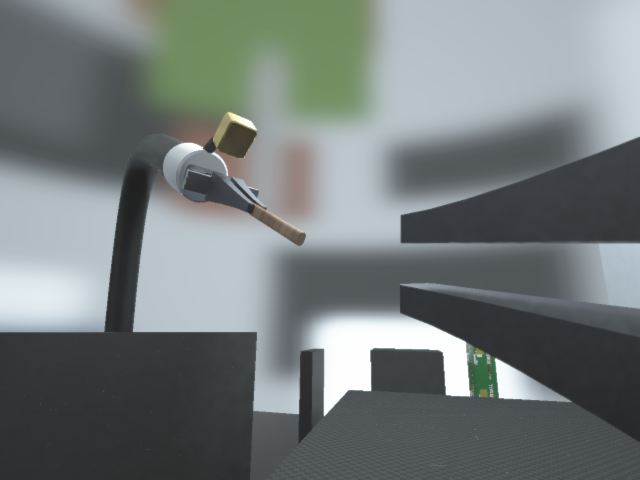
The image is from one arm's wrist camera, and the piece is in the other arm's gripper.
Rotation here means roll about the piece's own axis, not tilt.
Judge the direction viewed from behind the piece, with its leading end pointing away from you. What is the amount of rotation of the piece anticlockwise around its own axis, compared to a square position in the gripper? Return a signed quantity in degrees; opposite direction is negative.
0
